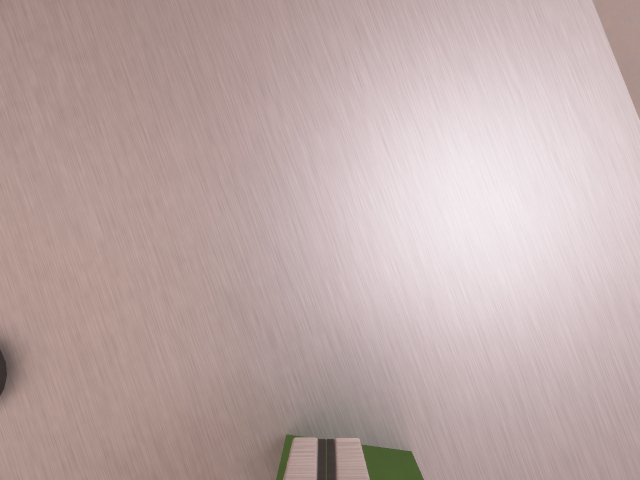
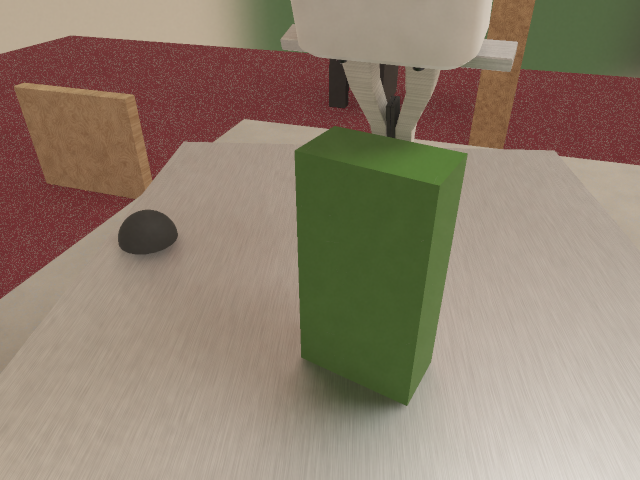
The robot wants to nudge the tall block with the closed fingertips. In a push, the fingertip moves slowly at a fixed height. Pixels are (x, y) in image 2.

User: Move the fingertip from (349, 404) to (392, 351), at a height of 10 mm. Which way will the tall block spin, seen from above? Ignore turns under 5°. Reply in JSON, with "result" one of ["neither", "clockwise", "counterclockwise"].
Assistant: {"result": "counterclockwise"}
